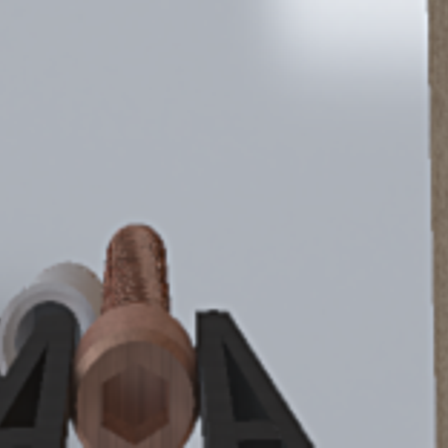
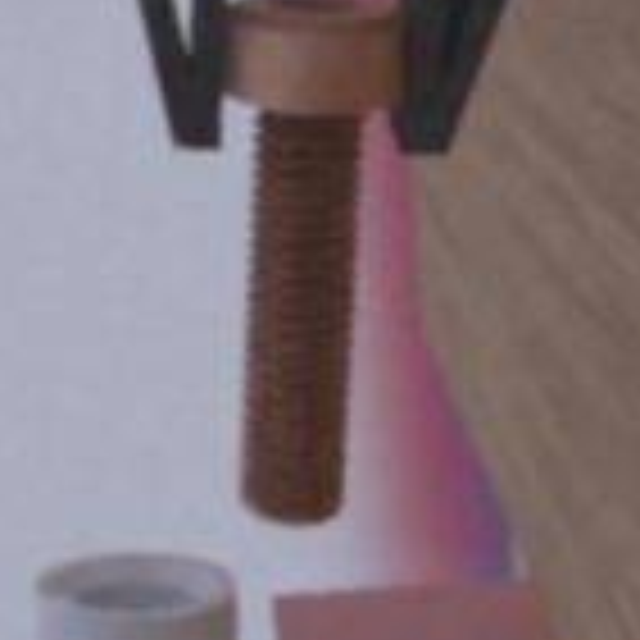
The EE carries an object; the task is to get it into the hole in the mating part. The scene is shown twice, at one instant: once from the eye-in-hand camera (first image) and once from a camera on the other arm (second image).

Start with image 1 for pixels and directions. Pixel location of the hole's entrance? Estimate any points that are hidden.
[47, 340]
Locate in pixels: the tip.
[136, 254]
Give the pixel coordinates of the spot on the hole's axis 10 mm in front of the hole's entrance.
[41, 350]
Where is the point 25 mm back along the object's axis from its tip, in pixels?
[135, 309]
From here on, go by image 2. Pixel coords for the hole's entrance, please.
[136, 582]
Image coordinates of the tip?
[290, 500]
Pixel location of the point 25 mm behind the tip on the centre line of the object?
[301, 284]
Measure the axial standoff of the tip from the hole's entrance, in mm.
4
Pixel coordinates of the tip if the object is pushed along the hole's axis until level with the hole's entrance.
[290, 538]
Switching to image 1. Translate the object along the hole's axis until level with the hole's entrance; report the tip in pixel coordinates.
[136, 252]
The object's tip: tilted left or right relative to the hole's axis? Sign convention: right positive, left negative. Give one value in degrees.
-1.6
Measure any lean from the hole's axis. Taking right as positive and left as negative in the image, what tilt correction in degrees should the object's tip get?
1.6°
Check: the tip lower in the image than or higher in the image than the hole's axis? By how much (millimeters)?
15 mm higher
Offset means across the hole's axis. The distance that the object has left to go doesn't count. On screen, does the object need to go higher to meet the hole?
No
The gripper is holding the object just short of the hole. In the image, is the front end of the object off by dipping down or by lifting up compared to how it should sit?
up
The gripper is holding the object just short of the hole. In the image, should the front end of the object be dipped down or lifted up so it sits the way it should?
down
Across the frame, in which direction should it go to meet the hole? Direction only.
left
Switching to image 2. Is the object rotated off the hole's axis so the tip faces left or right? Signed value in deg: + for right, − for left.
-2.3
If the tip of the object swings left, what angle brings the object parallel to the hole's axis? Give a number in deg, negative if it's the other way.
-2.3
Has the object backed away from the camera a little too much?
Yes
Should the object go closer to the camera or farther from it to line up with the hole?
Closer
